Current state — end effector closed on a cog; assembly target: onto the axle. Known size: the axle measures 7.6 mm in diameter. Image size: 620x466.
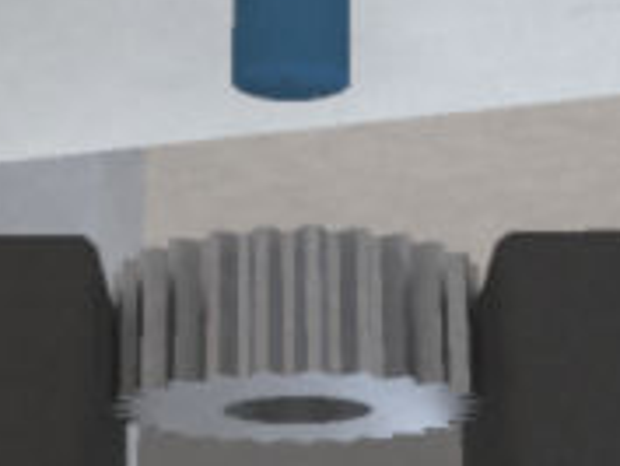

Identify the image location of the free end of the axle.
(291, 82)

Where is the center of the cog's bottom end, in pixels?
(296, 278)

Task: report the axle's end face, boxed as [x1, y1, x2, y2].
[231, 60, 351, 101]

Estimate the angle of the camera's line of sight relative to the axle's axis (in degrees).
70

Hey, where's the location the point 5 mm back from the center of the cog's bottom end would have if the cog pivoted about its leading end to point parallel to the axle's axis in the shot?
(296, 356)

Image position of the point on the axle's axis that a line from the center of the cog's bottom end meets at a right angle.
(290, 267)

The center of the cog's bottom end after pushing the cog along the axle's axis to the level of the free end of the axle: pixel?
(297, 97)

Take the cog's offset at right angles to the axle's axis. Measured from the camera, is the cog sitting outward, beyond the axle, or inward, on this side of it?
Outward

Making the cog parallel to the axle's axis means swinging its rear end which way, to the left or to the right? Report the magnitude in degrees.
1 deg left

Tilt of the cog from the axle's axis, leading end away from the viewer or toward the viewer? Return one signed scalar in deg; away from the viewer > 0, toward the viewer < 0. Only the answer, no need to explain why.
2
